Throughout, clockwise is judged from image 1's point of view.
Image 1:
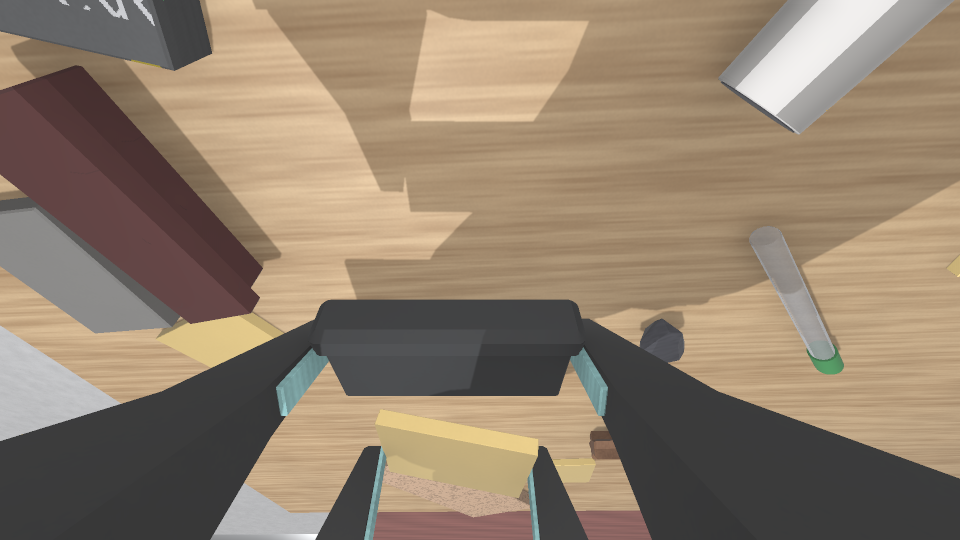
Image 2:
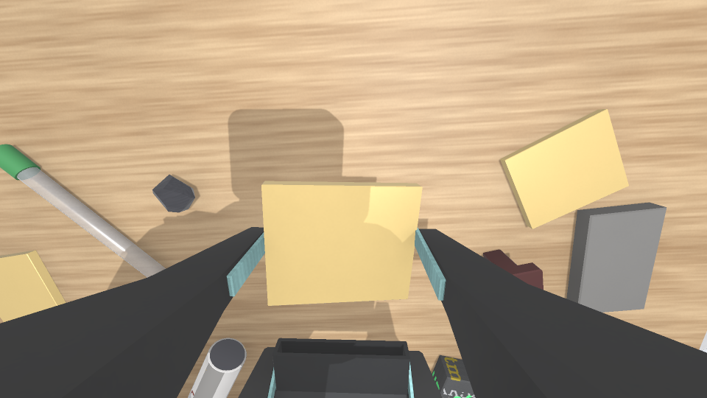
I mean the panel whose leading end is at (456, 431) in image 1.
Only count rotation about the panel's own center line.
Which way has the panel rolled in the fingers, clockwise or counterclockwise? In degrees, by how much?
10° clockwise
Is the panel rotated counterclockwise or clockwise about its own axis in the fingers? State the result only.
Clockwise
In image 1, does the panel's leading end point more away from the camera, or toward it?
Toward
